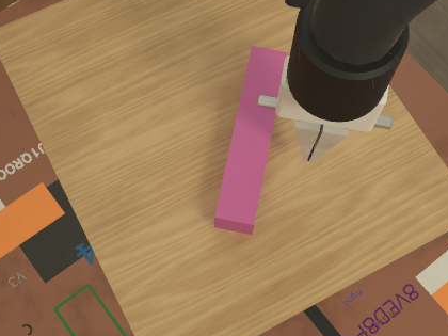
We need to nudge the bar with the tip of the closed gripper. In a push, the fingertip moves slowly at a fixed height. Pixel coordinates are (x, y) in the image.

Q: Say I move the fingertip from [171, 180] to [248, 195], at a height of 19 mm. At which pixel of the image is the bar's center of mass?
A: [251, 137]

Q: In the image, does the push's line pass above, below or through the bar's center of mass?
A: Below it

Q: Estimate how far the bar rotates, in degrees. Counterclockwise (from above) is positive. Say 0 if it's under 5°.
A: 16
